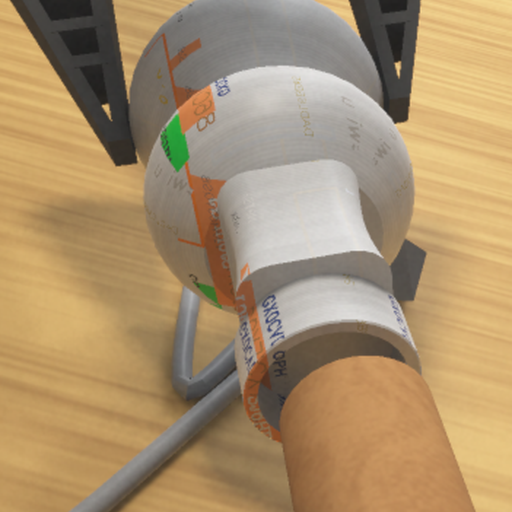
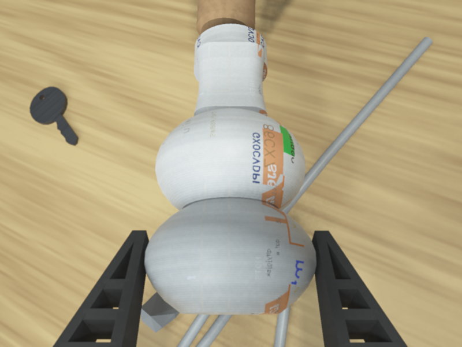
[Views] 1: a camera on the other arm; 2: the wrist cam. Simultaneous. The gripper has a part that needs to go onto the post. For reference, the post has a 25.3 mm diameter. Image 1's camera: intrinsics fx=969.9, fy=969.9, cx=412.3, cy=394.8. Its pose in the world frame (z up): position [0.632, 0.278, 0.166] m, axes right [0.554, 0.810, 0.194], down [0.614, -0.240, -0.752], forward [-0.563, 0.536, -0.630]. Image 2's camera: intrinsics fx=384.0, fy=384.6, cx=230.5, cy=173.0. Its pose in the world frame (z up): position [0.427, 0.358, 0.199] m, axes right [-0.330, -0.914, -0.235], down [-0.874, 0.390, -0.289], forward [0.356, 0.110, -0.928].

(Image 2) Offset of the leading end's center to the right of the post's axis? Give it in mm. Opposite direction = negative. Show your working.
Leading end at (230, 49), post at (225, 33)
Gap along the axis ≈ 7.2 mm
Pushed straight on, it lands at (231, 34)
Its miss has a component of 5.6 px to the right
Scale that way ≈ 2.32 px/mm
Offset = 5.6 / 2.32 = 2.4 mm
=> 2.4

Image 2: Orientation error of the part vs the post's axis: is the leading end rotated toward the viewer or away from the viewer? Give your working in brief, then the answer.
Leading end at (230, 49)
50 mm back along its center line: (230, 156)
If it were straight, that would be at (227, 162)
The difference has a component of 4.6 px toward the viewer
At about 0.71 px/mm, that's 4.6 / 0.71 = 6.5 mm
Its rear end leans asin(6.5 / 50) = 7° that way, so its leading end points away from the viewer
=> away
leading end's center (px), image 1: (334, 389)
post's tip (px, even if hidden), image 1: (355, 411)
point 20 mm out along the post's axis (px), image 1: (336, 340)
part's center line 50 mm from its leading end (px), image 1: (286, 215)
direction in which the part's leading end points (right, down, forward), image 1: [0.25, 0.71, -0.66]
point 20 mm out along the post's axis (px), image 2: (224, 75)
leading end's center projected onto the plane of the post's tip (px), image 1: (341, 416)

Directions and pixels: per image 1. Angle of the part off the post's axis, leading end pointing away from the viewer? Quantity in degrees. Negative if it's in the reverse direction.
7

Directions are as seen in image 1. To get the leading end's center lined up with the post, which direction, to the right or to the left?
right
